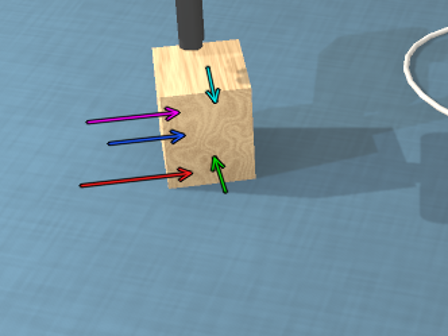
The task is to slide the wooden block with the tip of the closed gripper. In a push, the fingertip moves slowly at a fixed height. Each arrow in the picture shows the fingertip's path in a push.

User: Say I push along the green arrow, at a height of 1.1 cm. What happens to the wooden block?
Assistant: It slides along with almost no turn.
